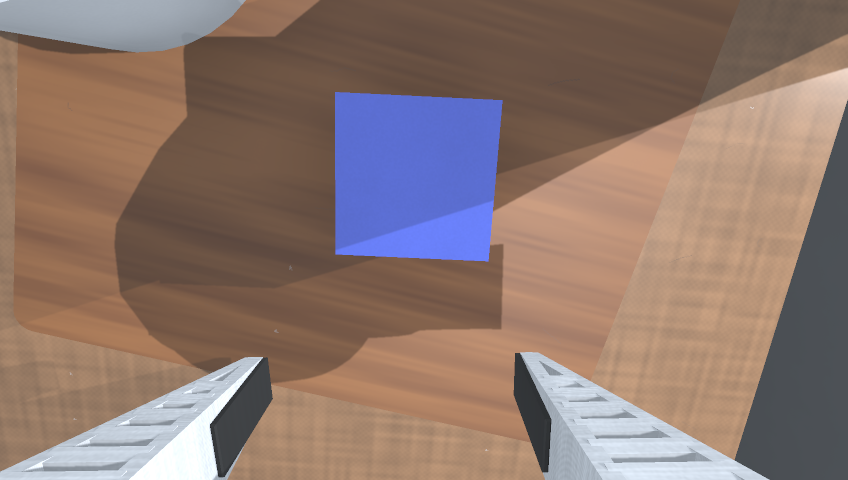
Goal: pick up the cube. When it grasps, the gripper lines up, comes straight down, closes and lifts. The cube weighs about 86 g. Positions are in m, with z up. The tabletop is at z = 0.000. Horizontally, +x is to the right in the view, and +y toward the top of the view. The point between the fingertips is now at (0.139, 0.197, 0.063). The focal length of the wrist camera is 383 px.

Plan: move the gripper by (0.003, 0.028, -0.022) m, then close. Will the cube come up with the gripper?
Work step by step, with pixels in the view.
Open fingertips: (299, 256) and (511, 252)
Their height above the table: 0.041 m
Way in: clear.
The fingers overlap it by 0.005 m from their tips.
Width at the pads: 0.045 m
Once gripped, the pads press on it head-on.
Weight: about 86 g
Center of mass: (416, 176), 0.021 m horizontally from the middle of where it's gripped
The pads can hold that.
Answer: Yes.

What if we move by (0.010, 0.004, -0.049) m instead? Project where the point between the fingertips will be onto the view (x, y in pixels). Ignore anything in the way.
(428, 295)
